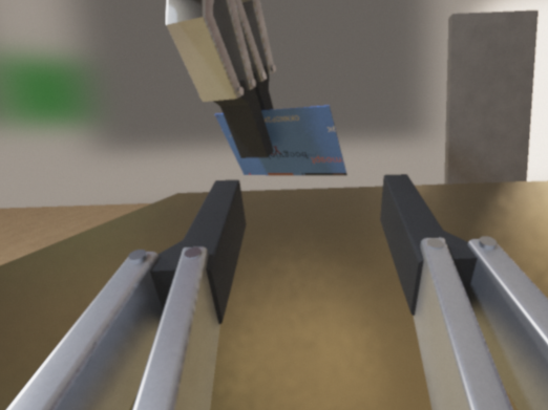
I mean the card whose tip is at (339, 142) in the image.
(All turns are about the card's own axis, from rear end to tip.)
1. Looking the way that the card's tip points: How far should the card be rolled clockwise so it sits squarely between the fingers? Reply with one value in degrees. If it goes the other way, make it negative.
-7.7
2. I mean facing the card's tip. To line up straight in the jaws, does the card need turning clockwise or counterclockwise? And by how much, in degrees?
clockwise, 7.7°
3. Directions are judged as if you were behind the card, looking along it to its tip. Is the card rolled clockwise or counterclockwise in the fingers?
clockwise
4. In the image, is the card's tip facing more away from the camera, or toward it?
toward
